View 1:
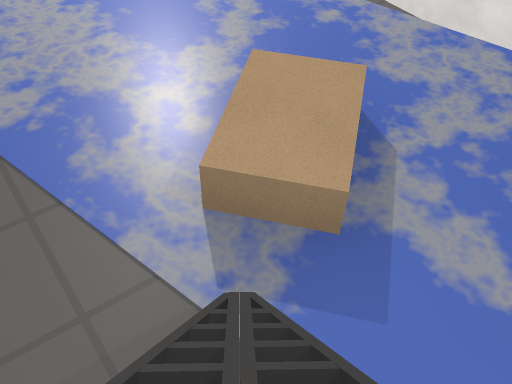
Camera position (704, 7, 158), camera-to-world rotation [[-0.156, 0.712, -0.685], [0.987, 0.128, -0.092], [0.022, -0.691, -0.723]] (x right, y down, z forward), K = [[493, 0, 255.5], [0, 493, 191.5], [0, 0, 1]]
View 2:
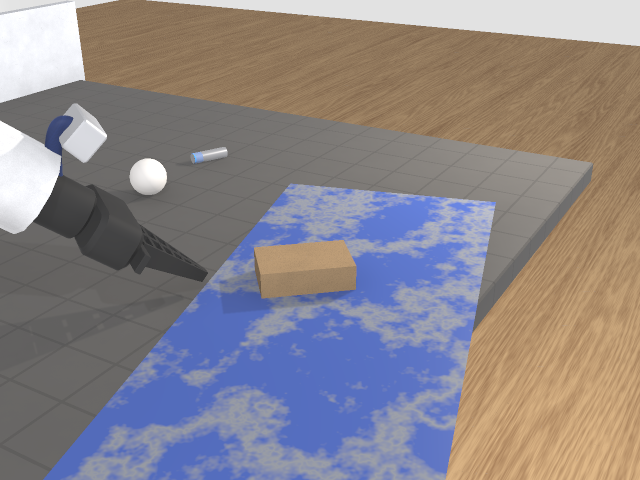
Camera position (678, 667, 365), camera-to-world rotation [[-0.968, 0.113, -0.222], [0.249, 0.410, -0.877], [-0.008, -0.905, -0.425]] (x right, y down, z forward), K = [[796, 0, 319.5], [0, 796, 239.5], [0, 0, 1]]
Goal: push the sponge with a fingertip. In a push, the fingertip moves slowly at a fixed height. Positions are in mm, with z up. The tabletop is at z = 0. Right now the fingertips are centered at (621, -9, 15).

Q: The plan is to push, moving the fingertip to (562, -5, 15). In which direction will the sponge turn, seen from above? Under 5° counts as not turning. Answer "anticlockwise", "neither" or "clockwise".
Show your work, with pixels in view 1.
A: The push goes from (239, 307) to (272, 184).
In view 1, it goes mostly up.
The center of mass is at (291, 131).
The push's line passes through the center of mass.
Pushing up, through the center of mass, slides it with almost no turn.
Answer: neither
